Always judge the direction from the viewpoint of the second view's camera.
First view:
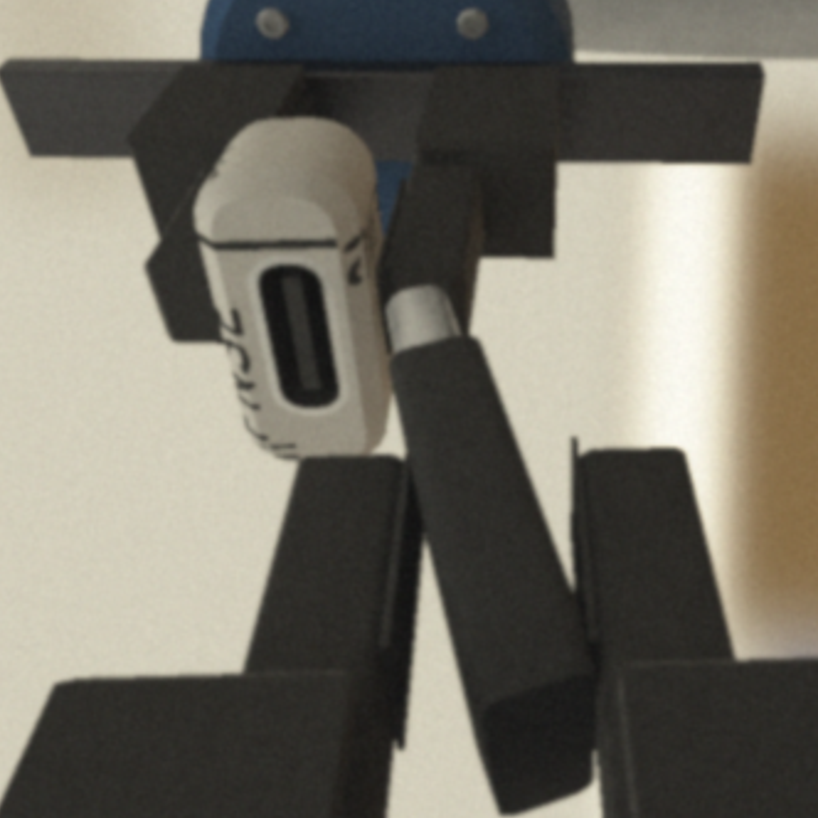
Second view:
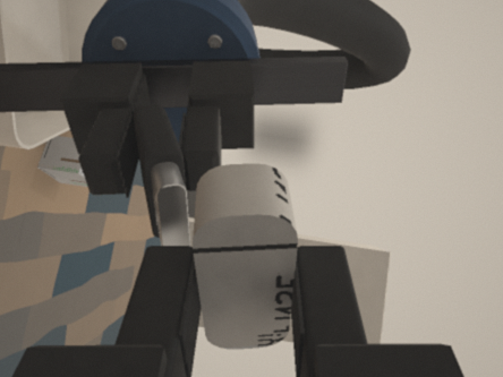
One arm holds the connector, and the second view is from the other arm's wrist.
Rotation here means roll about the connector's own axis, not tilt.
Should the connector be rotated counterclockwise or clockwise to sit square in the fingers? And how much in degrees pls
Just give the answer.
Counterclockwise, 1.6°
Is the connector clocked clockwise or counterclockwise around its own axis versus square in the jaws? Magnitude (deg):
Clockwise, 1.6°
